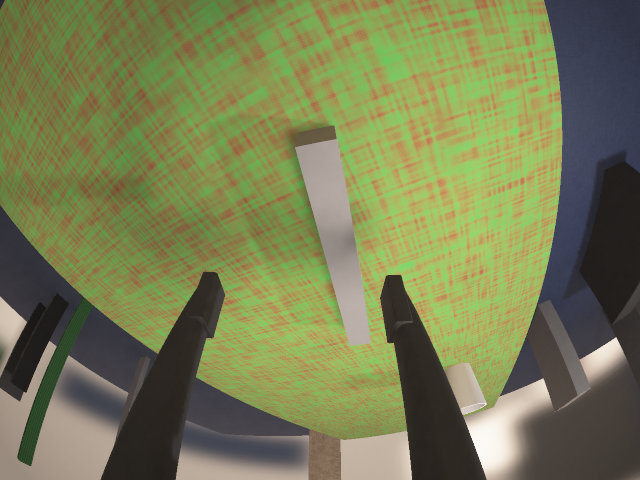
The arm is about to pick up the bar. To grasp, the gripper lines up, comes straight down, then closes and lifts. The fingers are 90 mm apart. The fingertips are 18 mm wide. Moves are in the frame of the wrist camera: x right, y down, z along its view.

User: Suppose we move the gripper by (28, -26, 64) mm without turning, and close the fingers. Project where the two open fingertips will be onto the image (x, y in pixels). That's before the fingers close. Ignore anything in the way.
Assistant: (284, 239) and (399, 240)

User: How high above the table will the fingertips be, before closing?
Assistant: 11 mm

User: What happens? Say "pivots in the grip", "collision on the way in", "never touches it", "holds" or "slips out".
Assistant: holds
